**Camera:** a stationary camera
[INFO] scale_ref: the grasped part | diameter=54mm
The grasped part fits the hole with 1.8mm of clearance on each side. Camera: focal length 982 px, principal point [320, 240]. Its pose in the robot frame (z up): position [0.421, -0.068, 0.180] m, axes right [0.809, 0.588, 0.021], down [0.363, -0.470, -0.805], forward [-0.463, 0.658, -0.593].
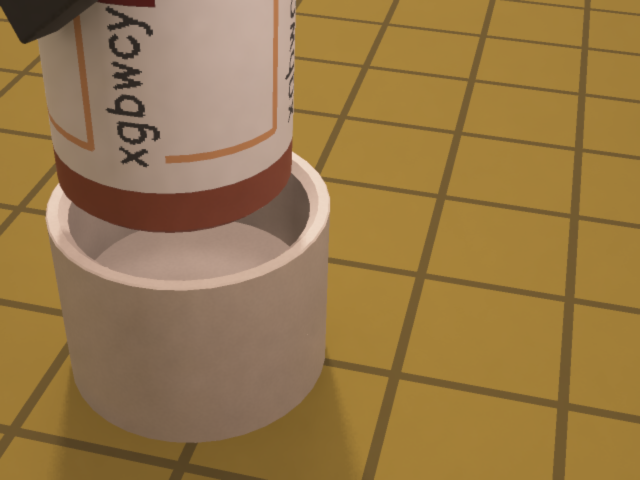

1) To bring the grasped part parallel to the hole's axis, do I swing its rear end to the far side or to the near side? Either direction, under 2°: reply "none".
none
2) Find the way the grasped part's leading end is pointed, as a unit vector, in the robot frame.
[-0.01, -0.02, -1.00]
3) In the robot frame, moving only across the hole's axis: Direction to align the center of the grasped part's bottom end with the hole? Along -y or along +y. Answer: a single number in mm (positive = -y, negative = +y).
-1
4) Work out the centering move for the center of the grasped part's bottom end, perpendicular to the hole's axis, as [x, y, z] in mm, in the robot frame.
[2.5, 1.2, 0.0]
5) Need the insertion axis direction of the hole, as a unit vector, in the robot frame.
[0.00, 0.00, -1.00]
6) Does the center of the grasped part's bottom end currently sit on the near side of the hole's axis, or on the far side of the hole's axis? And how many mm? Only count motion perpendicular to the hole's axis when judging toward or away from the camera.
far side, 1 mm
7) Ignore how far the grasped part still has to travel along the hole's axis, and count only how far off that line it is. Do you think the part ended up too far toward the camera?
No
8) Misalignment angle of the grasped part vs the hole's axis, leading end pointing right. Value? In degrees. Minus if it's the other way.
-0.9
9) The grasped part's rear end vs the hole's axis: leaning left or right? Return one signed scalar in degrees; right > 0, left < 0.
0.9
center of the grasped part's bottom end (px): [176, 170]
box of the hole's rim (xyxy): [67, 138, 310, 274]
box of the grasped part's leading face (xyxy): [67, 118, 283, 232]
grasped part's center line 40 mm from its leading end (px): [167, 9]
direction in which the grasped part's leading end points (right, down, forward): [-0.04, 0.81, 0.59]
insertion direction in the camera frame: [-0.02, 0.80, 0.59]
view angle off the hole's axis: 56.1°
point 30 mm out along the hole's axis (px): [182, 87]
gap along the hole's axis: 8 mm
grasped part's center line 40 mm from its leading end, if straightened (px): [164, 9]
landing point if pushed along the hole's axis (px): [178, 198]
